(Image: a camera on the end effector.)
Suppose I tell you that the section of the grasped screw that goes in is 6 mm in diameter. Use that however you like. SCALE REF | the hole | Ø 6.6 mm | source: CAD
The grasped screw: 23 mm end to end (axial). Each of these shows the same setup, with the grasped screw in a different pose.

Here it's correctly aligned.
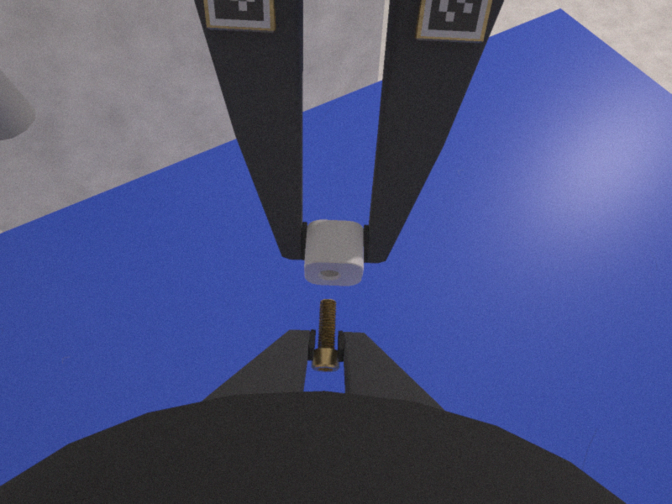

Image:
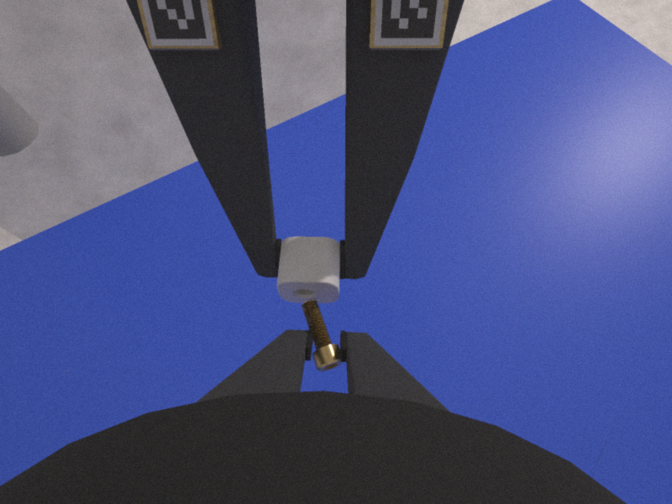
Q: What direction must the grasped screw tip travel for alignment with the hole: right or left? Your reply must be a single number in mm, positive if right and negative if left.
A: -2
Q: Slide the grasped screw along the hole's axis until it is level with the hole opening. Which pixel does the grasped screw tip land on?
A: (309, 296)
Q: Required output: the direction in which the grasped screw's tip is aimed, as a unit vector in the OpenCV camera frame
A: [-0.33, -0.82, 0.46]
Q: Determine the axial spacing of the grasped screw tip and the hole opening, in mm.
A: 3

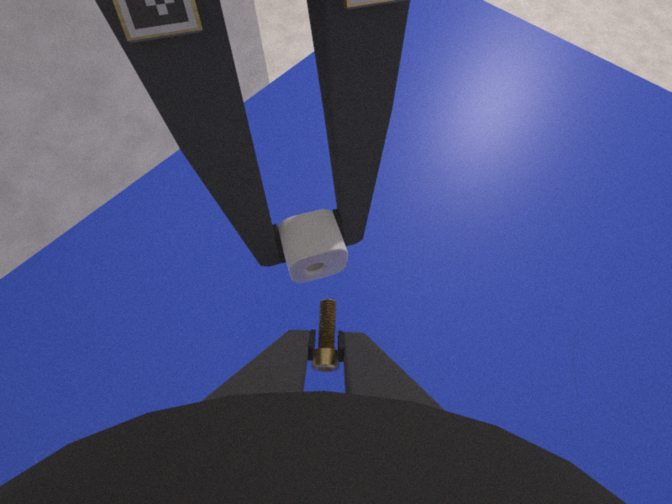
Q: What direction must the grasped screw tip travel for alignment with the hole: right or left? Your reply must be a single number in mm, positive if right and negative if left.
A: -1
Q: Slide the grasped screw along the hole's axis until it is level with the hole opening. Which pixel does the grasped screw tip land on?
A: (318, 273)
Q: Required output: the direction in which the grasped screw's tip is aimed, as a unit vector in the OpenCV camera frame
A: [0.03, -0.88, 0.48]
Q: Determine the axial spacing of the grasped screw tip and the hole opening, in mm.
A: 12

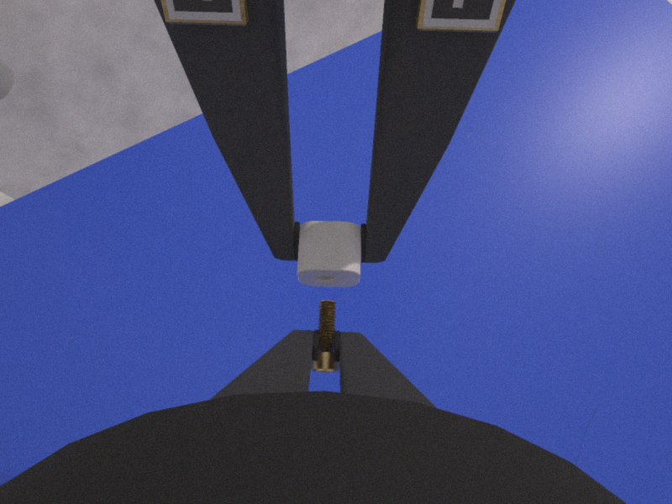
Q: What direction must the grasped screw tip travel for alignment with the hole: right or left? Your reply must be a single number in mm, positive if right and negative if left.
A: -1
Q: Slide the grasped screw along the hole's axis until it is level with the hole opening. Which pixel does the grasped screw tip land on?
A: (328, 283)
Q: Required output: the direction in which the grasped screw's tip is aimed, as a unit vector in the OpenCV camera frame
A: [0.03, -0.94, 0.35]
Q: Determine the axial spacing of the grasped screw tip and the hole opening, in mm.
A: 7

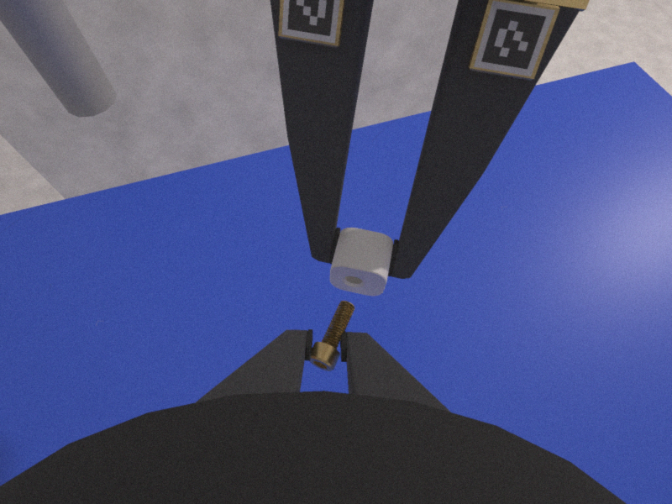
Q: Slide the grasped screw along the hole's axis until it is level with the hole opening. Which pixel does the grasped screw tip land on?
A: (353, 276)
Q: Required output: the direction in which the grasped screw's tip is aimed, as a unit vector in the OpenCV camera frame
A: [0.40, -0.76, 0.51]
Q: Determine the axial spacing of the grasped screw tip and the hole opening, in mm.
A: 11

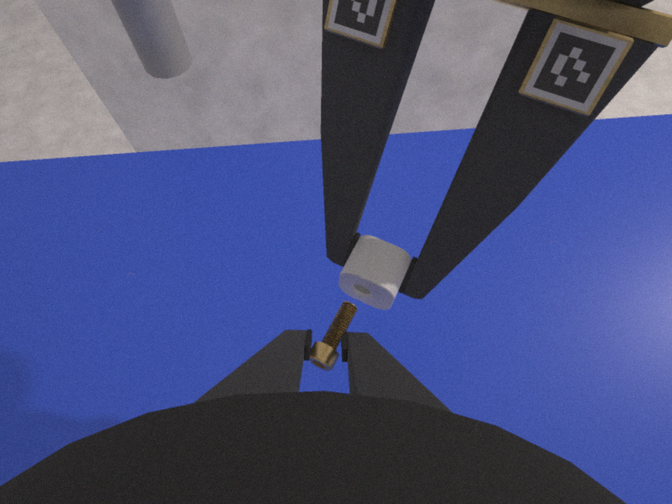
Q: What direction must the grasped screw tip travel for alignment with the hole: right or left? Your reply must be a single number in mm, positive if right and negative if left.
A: 1
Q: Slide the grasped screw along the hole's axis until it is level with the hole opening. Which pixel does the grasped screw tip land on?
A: (359, 287)
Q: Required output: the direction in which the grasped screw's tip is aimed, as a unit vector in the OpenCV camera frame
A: [0.46, -0.75, 0.48]
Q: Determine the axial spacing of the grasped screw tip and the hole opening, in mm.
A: 8

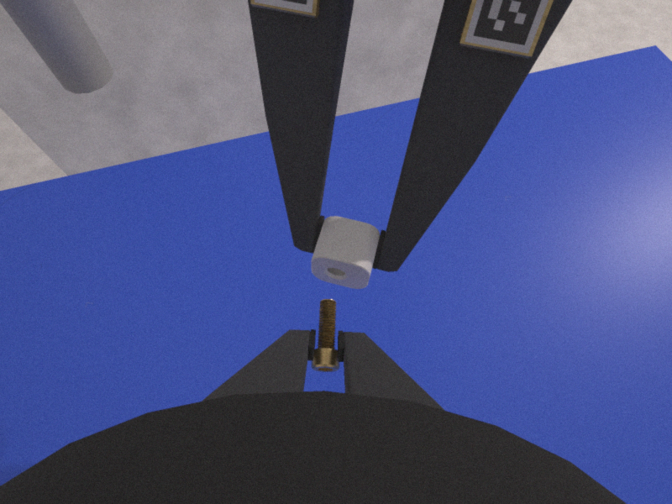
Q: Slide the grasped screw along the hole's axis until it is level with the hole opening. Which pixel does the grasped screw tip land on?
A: (335, 277)
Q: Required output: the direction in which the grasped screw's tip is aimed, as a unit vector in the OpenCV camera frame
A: [0.03, -0.88, 0.48]
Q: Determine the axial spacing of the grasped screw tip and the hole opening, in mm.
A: 10

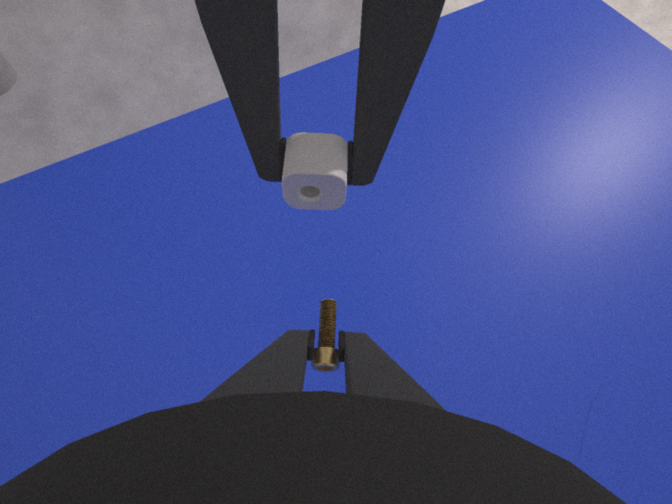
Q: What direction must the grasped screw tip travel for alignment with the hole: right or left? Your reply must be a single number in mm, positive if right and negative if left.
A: -9
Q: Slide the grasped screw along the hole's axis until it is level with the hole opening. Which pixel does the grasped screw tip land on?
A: (331, 232)
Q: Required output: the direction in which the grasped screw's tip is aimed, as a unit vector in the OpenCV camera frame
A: [0.04, -0.86, 0.51]
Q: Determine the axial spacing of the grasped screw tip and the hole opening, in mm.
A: 28
